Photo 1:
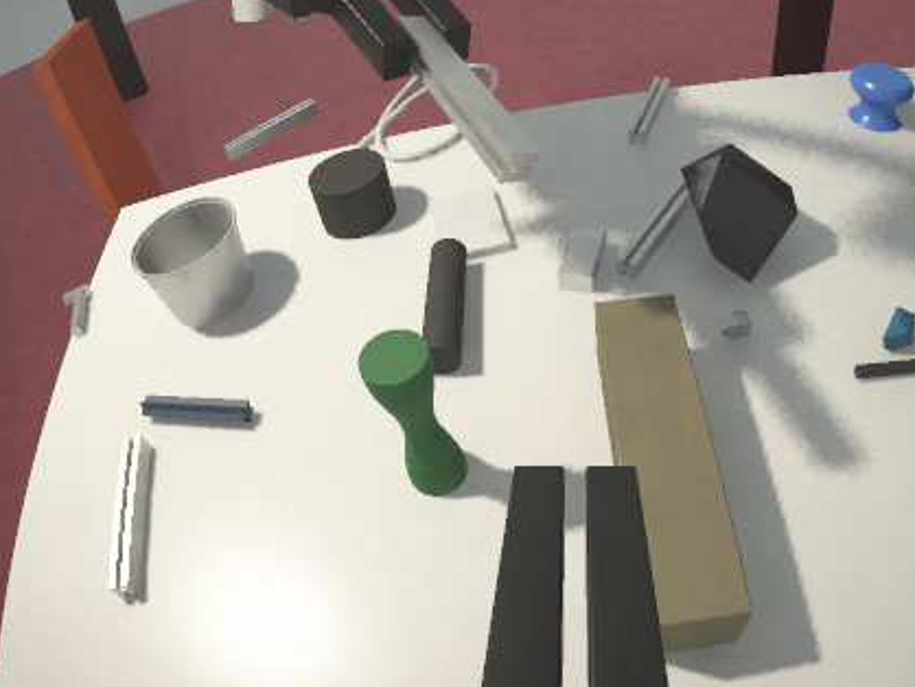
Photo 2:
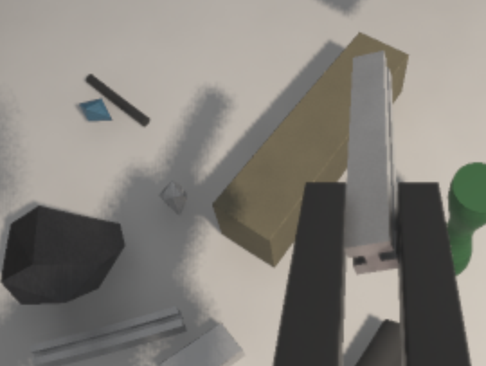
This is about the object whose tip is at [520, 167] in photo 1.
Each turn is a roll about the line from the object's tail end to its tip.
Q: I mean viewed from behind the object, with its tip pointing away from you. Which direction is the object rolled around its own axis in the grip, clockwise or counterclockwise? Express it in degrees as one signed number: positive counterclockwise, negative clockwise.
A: 15
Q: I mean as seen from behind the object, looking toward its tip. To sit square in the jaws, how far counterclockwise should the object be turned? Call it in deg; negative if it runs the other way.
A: -15
